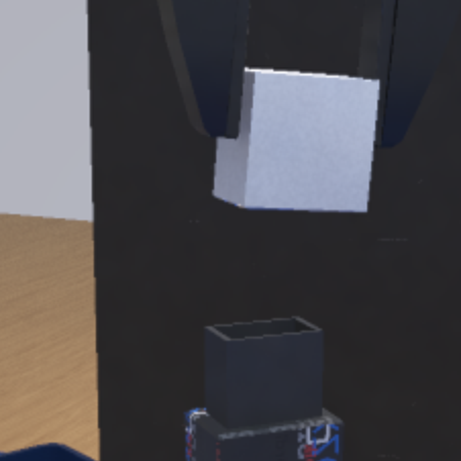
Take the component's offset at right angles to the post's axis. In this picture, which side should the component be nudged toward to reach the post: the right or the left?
It should be nudged toward the left.
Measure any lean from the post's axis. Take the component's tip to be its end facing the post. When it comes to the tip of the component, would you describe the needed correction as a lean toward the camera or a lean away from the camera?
Away
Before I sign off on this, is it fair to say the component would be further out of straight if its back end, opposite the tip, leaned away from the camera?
Yes
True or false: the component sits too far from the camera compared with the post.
False
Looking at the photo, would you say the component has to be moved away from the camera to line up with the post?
Yes
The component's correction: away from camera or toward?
Away from the camera.
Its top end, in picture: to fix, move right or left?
left
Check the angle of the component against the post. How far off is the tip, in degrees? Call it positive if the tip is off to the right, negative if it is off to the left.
-5°
